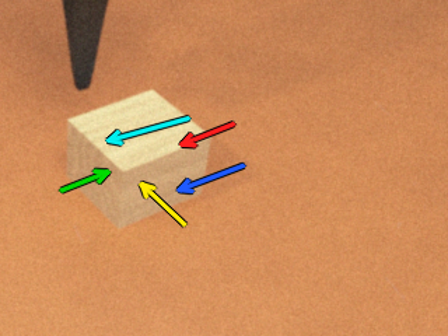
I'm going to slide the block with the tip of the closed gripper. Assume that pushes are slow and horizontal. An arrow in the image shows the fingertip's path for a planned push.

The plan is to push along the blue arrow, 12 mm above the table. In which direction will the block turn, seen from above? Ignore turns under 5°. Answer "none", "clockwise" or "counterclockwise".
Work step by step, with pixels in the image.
The push goes from [243, 165] to [179, 189].
In the image, it goes mostly left.
The center of mass is at [135, 157]. Projected to the push's height, it's at [134, 170].
The push's line passes below the center of mass.
Pushing left, below the center of mass, turns it clockwise.
Answer: clockwise
